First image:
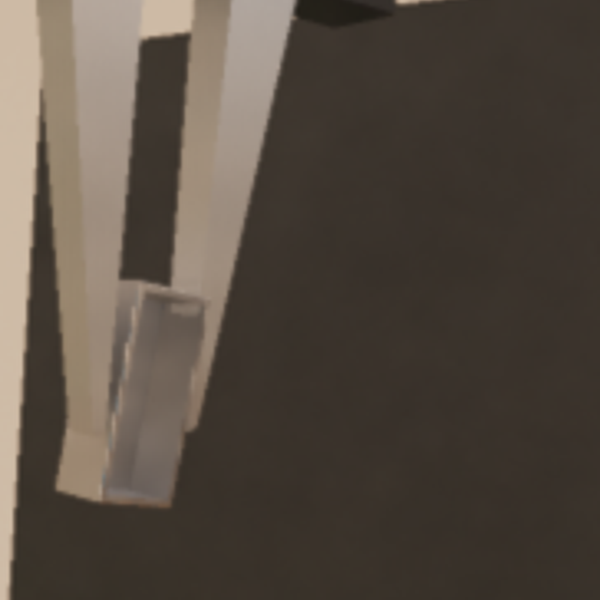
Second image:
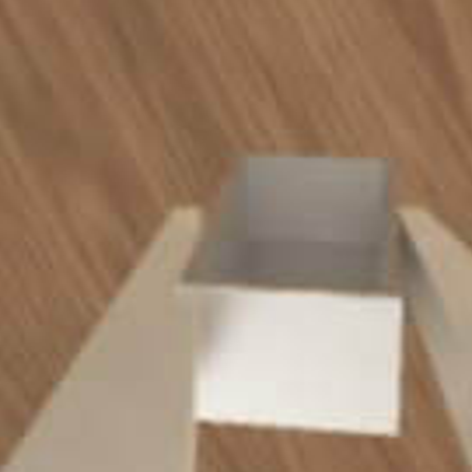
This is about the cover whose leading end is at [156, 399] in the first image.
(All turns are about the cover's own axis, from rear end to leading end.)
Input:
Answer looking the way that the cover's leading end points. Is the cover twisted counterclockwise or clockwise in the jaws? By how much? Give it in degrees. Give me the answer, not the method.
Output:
8° counterclockwise
